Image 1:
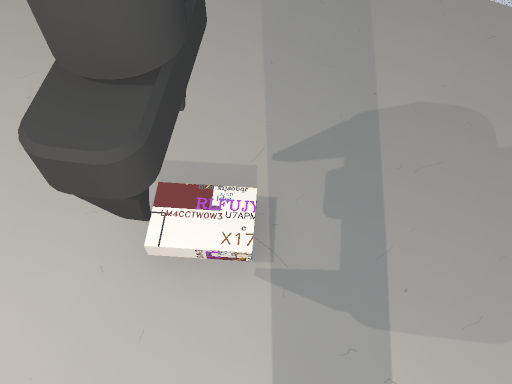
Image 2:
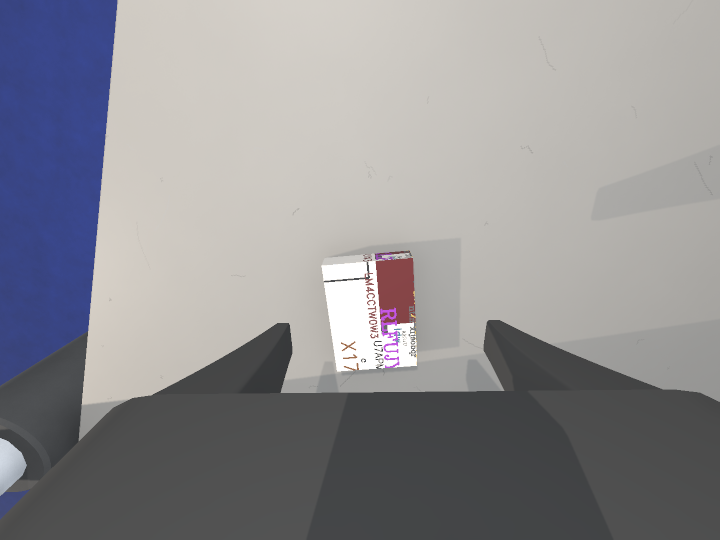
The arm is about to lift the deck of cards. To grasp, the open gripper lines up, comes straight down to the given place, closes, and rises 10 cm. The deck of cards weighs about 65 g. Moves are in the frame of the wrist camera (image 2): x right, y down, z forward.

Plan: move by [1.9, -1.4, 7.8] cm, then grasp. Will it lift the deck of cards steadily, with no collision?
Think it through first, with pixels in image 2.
Open fingertips: [342, 293] and [466, 291]
Their height above the table: 0.2 cm
Way in: a finger hits the deck of cards at [340, 293].
Answer: No
